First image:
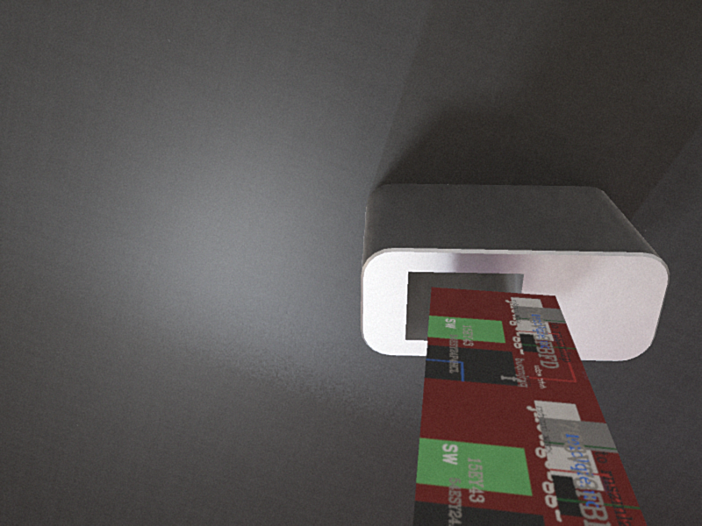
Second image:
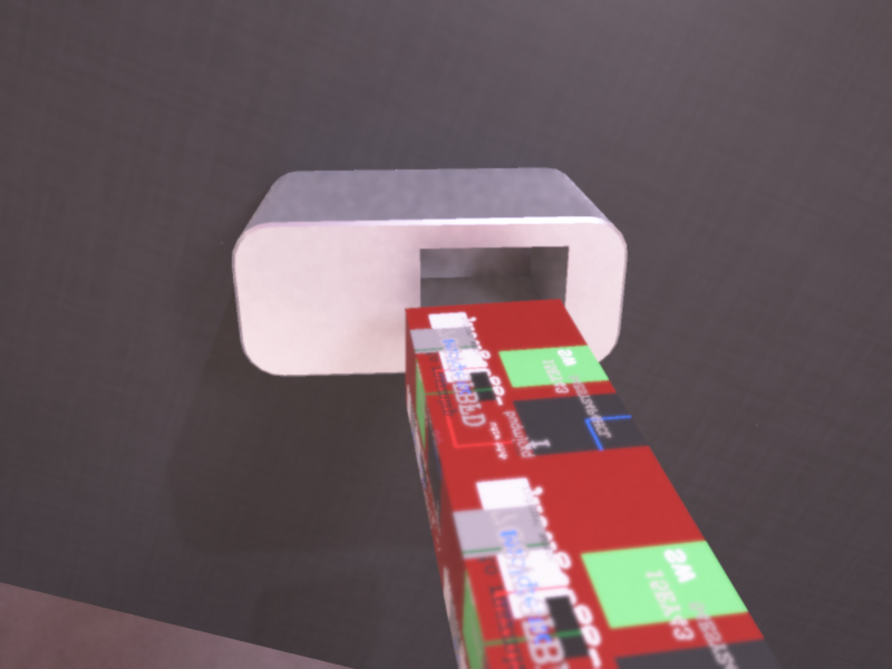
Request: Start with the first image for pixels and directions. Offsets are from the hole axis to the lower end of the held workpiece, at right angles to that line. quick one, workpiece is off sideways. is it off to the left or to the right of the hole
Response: to the right
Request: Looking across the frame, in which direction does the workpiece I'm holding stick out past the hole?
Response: To the right.
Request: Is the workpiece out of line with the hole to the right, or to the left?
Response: right
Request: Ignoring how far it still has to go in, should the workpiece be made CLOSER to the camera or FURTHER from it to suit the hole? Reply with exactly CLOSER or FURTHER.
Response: FURTHER
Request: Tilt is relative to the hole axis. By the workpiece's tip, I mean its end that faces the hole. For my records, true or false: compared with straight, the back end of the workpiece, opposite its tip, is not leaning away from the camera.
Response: True
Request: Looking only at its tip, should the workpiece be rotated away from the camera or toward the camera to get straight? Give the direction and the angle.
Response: Toward the camera, 9°
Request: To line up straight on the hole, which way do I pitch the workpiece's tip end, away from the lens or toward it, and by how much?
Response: Toward the lens, 9°
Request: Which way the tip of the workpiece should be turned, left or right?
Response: It should be turned to the left.
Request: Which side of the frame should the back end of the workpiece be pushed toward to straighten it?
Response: Right
